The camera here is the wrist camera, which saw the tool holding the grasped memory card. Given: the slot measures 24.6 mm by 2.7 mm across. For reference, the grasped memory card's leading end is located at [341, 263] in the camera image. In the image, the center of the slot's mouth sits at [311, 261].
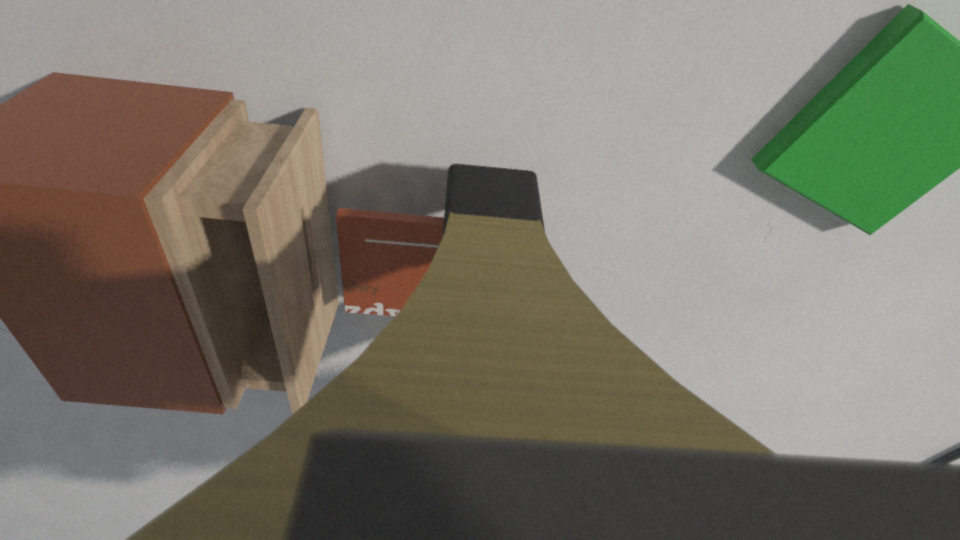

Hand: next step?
It's lined up and straight, so slide it straight in.
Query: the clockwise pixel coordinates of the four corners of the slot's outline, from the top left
[306, 202], [320, 302], [316, 311], [301, 211]
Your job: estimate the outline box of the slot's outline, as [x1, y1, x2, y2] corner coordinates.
[301, 202, 320, 311]
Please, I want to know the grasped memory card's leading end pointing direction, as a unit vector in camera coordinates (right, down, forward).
[-0.99, -0.08, -0.07]
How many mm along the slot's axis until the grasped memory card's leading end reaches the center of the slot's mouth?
5 mm
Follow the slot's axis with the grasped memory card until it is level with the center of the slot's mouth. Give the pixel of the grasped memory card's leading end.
[312, 261]
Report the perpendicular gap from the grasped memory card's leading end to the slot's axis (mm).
0
